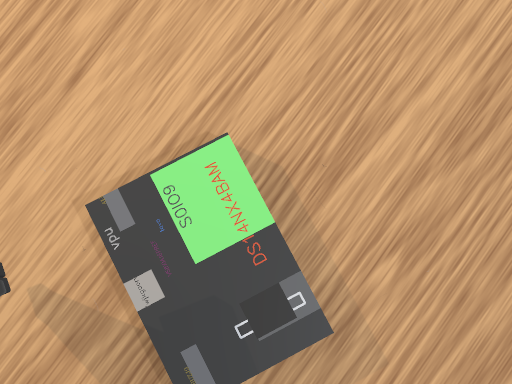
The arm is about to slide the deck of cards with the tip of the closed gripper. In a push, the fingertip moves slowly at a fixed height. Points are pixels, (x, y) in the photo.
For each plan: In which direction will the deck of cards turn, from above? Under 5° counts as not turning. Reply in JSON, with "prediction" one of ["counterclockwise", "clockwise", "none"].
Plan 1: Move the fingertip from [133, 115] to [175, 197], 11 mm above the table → {"prediction": "none"}
